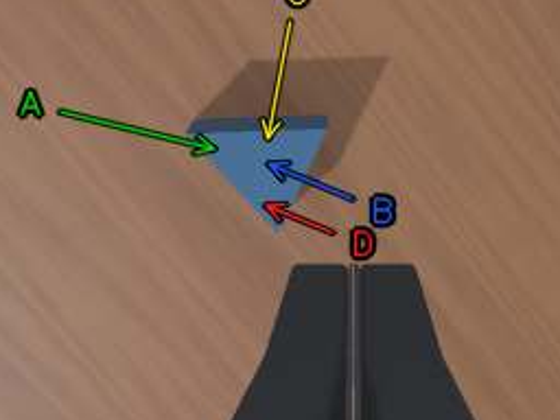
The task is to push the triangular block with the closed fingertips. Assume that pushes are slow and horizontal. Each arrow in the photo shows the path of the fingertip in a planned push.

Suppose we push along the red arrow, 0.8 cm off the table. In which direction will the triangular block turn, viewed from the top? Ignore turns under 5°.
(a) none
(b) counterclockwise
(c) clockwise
c
